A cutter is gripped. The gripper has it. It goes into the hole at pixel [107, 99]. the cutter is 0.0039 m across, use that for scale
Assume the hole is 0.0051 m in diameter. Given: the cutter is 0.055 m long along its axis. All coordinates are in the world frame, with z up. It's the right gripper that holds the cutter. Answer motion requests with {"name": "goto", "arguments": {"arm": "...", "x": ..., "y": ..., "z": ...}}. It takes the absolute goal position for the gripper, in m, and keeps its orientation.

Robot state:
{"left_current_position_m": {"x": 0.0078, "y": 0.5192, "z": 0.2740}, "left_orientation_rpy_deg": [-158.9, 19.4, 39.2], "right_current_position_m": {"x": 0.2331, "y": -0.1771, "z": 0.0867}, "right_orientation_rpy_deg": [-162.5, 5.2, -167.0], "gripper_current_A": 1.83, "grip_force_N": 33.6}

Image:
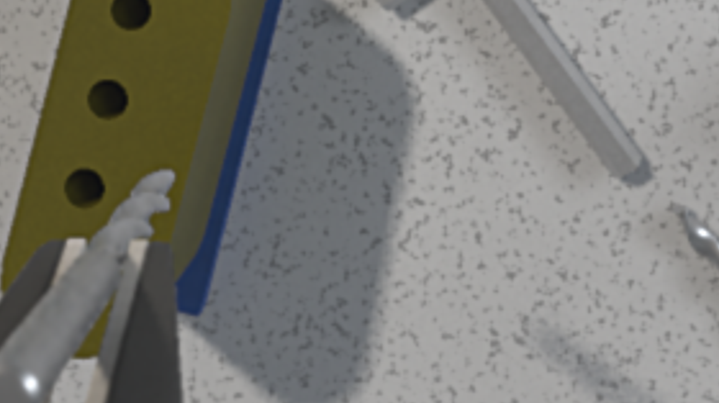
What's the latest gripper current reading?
1.83 A

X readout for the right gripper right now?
0.2331
